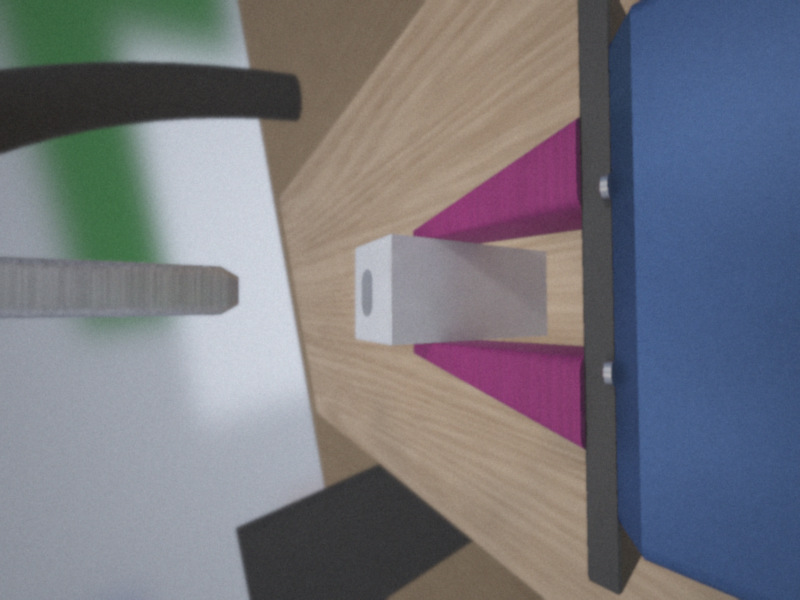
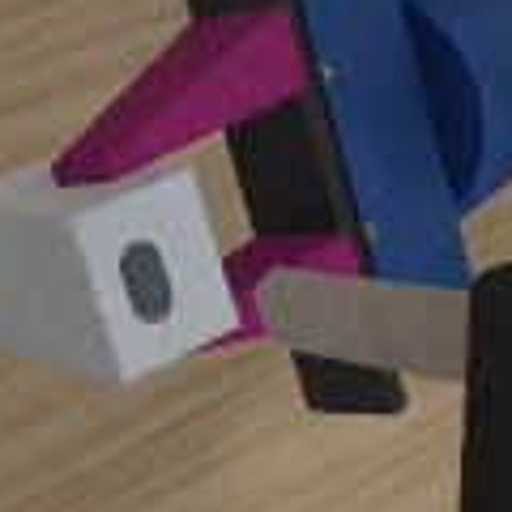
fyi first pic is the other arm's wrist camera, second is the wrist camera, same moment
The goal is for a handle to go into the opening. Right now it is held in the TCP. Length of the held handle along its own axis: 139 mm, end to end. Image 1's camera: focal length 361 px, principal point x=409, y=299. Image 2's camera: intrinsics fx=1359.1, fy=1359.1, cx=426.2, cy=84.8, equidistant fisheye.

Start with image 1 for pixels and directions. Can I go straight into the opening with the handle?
Yes. It's lined up and straight, so slide it straight in.

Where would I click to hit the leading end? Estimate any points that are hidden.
x=238, y=290

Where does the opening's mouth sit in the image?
x=366, y=292

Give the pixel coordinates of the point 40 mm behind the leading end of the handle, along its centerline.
x=15, y=287

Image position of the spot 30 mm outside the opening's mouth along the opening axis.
x=260, y=290

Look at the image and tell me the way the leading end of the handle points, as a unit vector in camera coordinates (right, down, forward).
[0.86, 0.00, 0.50]

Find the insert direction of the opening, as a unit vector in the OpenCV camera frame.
[0.87, 0.01, 0.50]

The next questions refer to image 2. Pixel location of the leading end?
x=267, y=305

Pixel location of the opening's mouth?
x=147, y=282

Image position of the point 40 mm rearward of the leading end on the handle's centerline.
x=458, y=337

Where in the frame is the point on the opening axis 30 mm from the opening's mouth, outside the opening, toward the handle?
x=248, y=300

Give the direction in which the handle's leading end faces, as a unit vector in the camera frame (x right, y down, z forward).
[-0.67, 0.03, 0.74]

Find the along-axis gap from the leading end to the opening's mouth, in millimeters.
35.2 mm

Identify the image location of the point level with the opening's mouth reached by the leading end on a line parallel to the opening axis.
x=146, y=283

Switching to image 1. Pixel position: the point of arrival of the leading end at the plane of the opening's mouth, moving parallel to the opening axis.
x=366, y=293

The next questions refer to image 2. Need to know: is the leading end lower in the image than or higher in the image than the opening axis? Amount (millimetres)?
lower, 0.1 mm
